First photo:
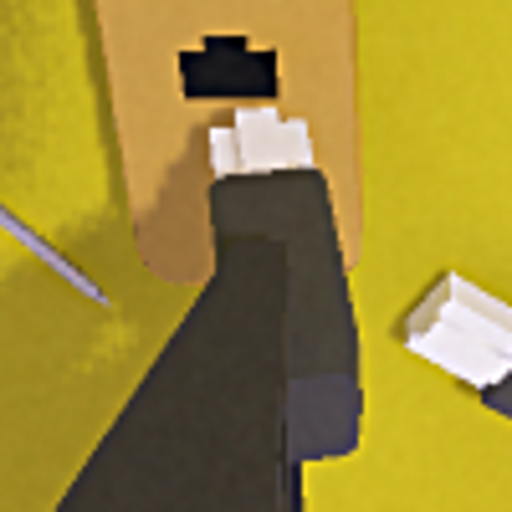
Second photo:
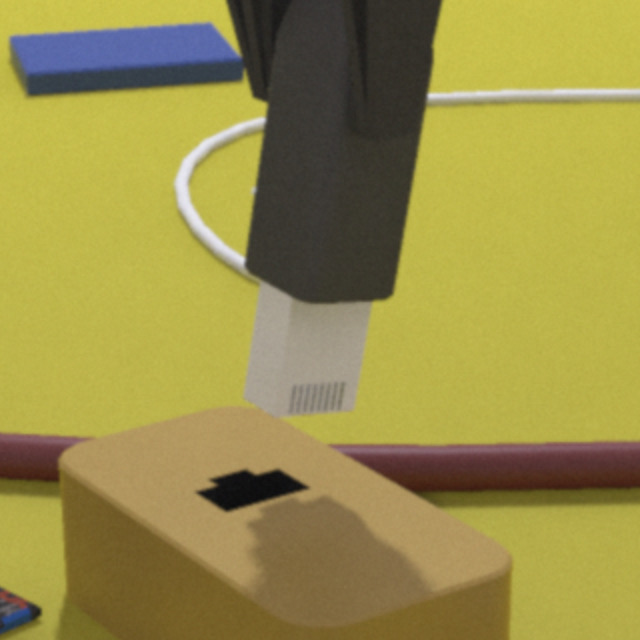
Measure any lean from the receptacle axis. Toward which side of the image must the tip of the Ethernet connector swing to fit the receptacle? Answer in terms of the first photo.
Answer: Right

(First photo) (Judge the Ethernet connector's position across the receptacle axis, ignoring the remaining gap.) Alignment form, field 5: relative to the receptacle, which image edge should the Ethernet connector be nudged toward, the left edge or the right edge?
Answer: Left edge

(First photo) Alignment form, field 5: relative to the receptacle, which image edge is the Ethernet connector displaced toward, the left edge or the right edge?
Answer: Right edge

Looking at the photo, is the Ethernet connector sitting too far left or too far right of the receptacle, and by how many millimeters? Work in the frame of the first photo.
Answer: Too far right, 5.1 mm

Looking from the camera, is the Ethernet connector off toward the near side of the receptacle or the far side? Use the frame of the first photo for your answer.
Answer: Far side
